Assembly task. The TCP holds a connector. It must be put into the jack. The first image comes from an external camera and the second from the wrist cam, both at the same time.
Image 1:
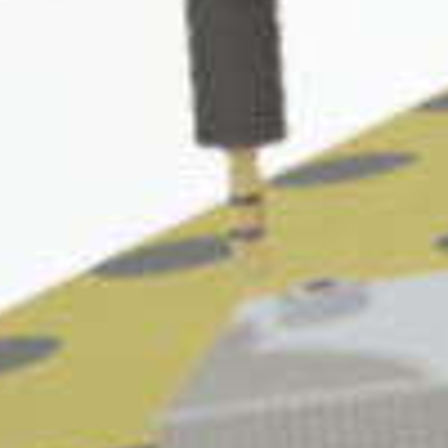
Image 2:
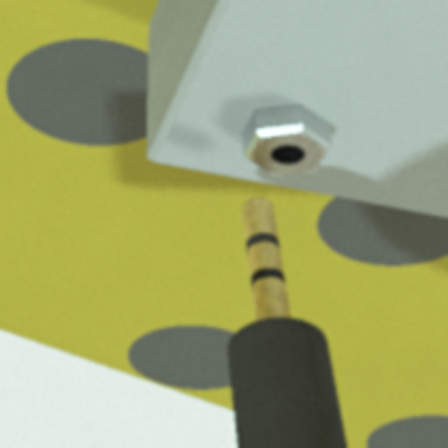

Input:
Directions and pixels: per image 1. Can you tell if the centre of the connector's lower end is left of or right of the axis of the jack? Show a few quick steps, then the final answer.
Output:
Tip at (251, 275), jack at (320, 285)
Gap along the axis ≈ 1.7 mm
Pushed straight in, it lands at (254, 291)
Its miss has a component of 66.5 px left
Scale that way ≈ 9.83 px/mm
Offset = 66.5 / 9.83 = 6.8 mm
So: left
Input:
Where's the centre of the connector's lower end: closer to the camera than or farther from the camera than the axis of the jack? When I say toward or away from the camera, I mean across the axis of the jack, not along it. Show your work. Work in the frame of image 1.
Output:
Image 1: tip at (251, 275), jack at (320, 285)
Image 2: tip at (257, 204), jack at (287, 154)
Let g be the gap along the axis, d the offset away from image 1's camera, and s the offset to the right in image 1
s ≈ -6.8 mm
In image 1 it looks 2.2 mm out along the axis: 0.98 g + 0.2 d = 2.2
In image 2 it looks -3.9 mm across the axis (right is positive): -0.98 d + 0.2 s = -3.9
Solving: g = 1.7 mm, d = 2.6 mm
So: farther
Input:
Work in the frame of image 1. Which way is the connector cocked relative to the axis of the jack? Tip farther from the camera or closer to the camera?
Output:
farther
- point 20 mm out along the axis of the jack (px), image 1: (286, 92)
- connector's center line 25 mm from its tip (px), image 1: (233, 34)
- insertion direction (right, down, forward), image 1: [0.17, 0.97, 0.18]
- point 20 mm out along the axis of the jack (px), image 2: (313, 377)
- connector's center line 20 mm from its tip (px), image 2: (288, 422)
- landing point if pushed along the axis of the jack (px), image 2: (255, 188)
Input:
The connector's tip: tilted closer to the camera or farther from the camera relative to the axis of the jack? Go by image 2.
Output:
farther
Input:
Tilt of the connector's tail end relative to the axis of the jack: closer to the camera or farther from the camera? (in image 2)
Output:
closer
